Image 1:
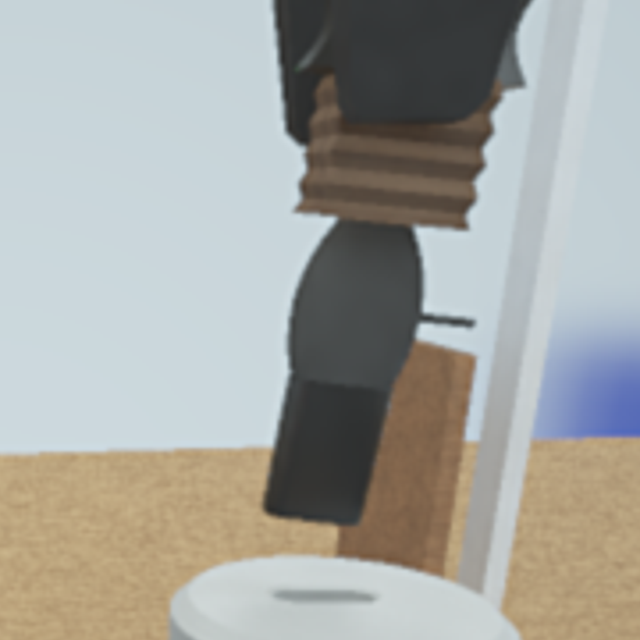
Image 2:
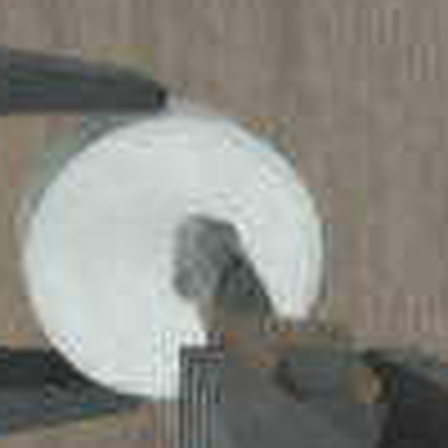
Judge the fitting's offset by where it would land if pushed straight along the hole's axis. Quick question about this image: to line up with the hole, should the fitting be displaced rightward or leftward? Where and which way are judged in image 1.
It should be displaced rightward.
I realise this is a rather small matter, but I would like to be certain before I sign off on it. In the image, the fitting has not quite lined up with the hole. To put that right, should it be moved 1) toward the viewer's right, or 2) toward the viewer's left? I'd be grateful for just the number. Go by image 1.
1
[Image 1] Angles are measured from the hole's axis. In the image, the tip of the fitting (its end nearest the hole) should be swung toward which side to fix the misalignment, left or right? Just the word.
right
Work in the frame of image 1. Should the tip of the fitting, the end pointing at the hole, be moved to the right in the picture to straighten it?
Yes
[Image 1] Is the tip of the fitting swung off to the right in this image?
No.
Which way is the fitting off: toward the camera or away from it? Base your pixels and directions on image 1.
Toward the camera, 1.0 mm.
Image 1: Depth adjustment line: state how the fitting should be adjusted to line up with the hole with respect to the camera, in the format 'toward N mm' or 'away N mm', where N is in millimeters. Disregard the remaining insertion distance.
away 1.0 mm
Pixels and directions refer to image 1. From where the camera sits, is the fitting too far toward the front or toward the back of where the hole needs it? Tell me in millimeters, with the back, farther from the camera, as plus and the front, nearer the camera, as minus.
-1.0 mm
